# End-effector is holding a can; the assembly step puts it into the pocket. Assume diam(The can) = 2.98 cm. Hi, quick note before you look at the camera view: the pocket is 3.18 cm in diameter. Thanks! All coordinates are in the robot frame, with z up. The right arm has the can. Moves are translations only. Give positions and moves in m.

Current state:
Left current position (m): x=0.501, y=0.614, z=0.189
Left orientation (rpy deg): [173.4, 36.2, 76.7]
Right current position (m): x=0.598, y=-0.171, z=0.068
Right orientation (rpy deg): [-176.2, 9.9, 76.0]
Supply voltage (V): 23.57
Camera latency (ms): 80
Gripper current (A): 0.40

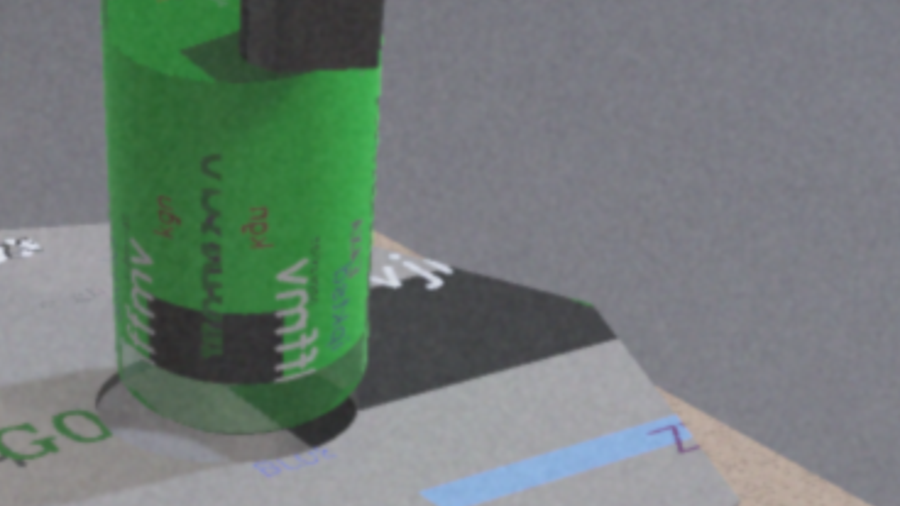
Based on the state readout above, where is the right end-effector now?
x=0.598, y=-0.171, z=0.068
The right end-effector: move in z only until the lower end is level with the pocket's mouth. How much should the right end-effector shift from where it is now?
x=0.000, y=0.000, z=-0.004
